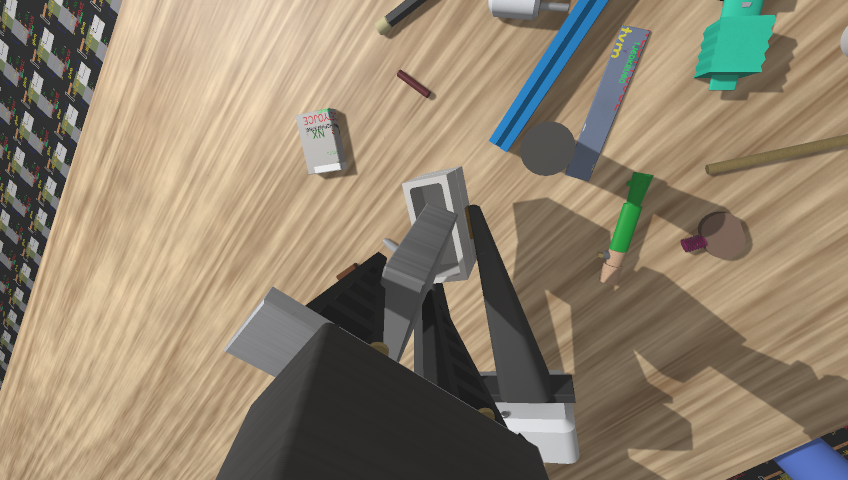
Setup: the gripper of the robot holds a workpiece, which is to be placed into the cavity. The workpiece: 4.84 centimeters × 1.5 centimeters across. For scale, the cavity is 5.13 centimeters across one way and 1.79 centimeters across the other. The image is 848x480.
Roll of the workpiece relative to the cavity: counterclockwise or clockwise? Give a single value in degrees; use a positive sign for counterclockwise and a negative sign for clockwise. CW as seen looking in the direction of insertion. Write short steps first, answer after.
Across its leading end, its midline runs from (416, 244) to (442, 254)
Matched to the cavity, that would run from (417, 250) to (442, 247)
So it's rolled about 32° clockwise
Answer: -32
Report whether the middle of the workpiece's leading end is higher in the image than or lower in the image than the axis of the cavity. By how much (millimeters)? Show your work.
Leading end at (429, 249), cavity at (435, 232)
Gap along the axis ≈ 19.1 mm
Pushed straight in, it lands at (439, 237)
Its miss has a component of 5.0 px down in the image
Scale that way ≈ 1.78 px/mm
Offset = 5.0 / 1.78 = 2.8 mm
Answer: Lower, 2.8 mm
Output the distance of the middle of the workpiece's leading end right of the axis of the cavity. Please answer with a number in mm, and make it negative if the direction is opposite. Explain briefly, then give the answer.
Leading end at (429, 249), cavity at (435, 232)
Gap along the axis ≈ 19.1 mm
Pushed straight in, it lands at (439, 237)
Its miss has a component of 3.6 px right
Scale that way ≈ 1.81 px/mm
Offset = 3.6 / 1.81 = 2.0 mm
Answer: 2.0
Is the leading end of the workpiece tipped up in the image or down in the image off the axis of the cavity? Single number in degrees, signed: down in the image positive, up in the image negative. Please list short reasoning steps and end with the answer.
Leading end at (429, 249)
50 mm back along its center line: (393, 318)
If it were straight, that would be at (392, 293)
The difference has a component of 26.9 px down in the image
At about 2.45 px/mm, that's 26.9 / 2.45 = 11.0 mm
Its back end leans asin(11.0 / 50) = 13° that way, so its leading end points up in the image
Answer: -13
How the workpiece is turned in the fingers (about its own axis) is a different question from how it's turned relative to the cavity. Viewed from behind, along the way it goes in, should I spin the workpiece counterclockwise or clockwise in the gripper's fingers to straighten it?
clockwise
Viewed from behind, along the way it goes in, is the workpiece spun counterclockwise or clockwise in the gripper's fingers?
counterclockwise
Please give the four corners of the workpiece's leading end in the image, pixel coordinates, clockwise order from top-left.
(429, 203), (456, 214), (429, 288), (406, 278)
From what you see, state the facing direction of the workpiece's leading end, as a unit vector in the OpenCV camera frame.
[0.26, -0.50, 0.83]
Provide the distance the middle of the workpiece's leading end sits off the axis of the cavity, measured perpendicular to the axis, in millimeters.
3.5 mm
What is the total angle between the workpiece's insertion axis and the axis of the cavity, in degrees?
13°
